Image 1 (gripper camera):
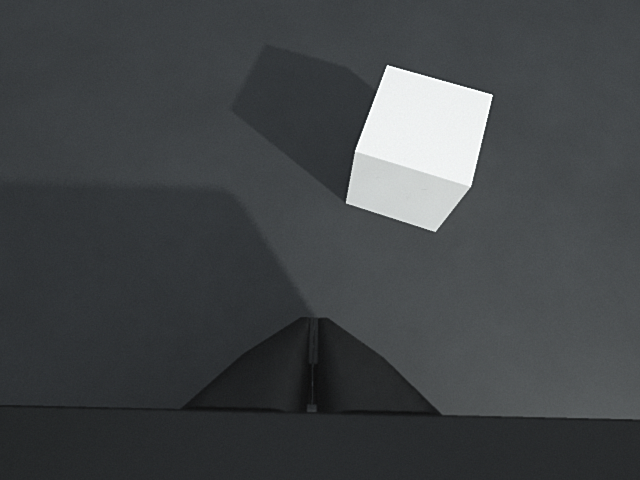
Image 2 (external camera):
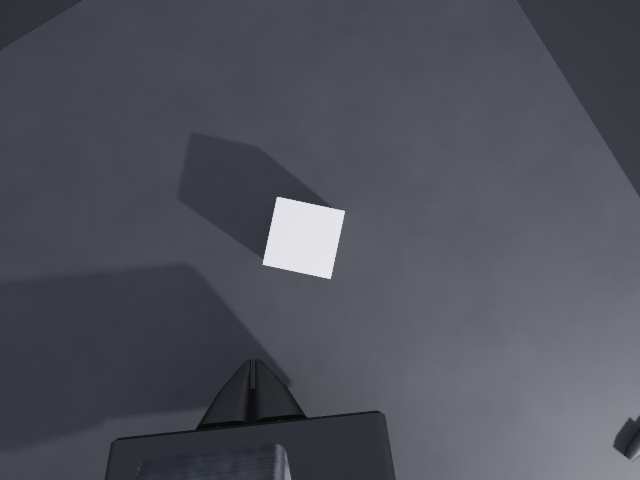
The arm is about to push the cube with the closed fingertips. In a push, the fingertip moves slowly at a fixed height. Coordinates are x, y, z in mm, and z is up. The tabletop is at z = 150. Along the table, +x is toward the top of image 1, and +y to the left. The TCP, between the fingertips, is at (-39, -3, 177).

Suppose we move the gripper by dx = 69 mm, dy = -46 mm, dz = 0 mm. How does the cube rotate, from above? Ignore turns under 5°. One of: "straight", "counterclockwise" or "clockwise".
counterclockwise

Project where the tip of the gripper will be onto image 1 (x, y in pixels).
(428, 161)

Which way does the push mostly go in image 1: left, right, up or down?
up
